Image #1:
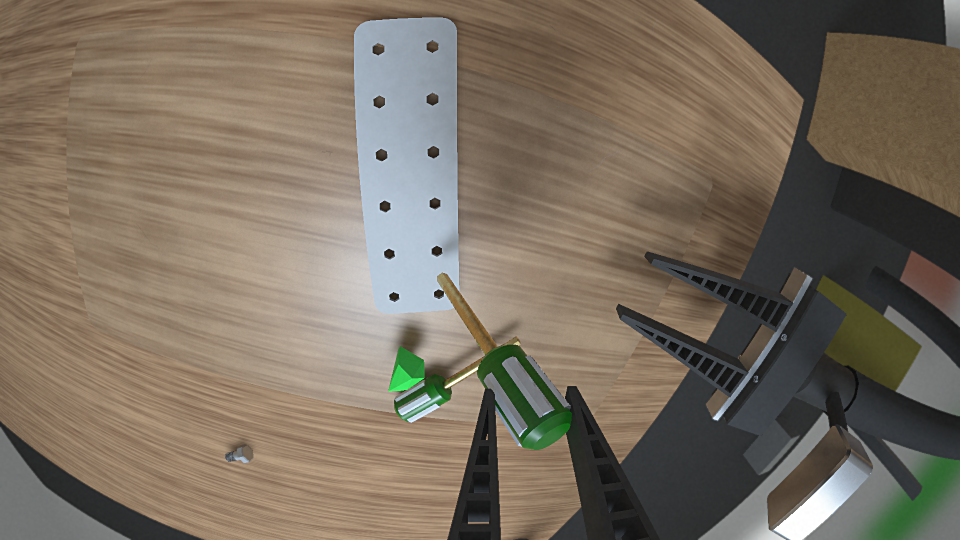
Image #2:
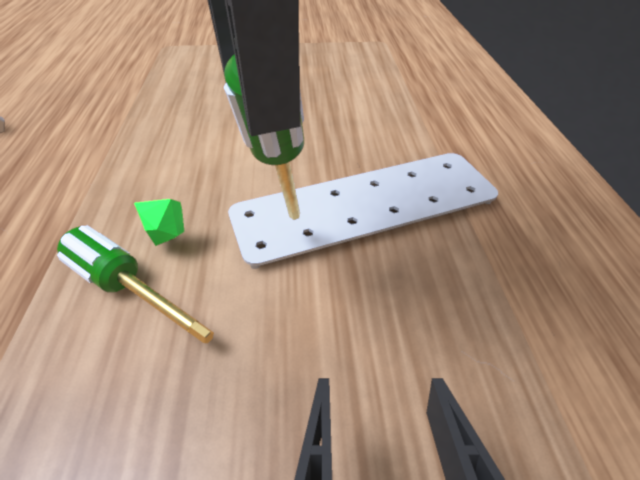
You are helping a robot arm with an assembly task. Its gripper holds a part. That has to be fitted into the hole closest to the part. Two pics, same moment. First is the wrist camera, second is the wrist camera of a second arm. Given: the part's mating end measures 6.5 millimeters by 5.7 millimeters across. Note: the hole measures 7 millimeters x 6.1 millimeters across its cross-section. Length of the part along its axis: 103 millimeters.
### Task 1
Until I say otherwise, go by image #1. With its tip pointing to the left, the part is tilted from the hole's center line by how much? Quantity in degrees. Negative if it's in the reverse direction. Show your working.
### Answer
Tip at (441, 277)
50 mm back along its center line: (484, 340)
If it were straight, that would be at (449, 331)
The difference has a component of 34.6 px to the right
At about 2.36 px/mm, that's 34.6 / 2.36 = 14.7 mm
Its rear end leans asin(14.7 / 50) = 17° that way, so its tip points to the left
So: 17
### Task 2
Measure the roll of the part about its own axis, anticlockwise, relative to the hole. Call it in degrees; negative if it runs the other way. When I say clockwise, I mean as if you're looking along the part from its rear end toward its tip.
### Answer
0
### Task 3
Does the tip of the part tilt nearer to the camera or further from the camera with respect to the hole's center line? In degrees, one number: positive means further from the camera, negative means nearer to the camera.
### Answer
-12
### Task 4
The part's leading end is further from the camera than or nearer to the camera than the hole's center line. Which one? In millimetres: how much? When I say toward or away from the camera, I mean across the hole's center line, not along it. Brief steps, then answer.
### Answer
Image #1: tip at (441, 277), hole at (436, 251)
Image #2: tip at (294, 215), hole at (308, 232)
Let g be the gap along the axis, d the offset away from image #1's camera, and s the offset to the right in image #1
s ≈ 0.9 mm
In image #1 it looks 13.9 mm out along the axis: 0.39 g + 0.92 d - 0.01 s = 13.9
In image #2 it looks 9.4 mm out along the axis: 0.7 g - 0.28 d - 0.66 s = 9.4
Solving: g = 17.4 mm, d = 7.8 mm
So: Further, 7.8 mm
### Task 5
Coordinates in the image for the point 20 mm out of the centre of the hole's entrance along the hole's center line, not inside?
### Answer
(438, 266)
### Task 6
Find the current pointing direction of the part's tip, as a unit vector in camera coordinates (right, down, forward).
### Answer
[-0.45, -0.54, 0.71]
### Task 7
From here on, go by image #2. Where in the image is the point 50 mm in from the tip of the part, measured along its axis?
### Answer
(282, 162)
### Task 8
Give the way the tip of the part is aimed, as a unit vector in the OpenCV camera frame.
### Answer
[0.05, 0.39, 0.92]
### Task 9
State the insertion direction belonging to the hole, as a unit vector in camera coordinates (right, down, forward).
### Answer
[-0.01, 0.69, 0.73]
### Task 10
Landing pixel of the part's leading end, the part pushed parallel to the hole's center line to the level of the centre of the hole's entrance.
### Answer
(296, 237)
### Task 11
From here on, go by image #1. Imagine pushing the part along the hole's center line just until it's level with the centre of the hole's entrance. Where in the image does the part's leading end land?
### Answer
(439, 263)
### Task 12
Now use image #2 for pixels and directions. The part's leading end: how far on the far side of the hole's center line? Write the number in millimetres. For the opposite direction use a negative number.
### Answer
-3.7
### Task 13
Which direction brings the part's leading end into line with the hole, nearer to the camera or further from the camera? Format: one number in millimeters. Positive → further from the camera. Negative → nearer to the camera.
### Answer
3.7
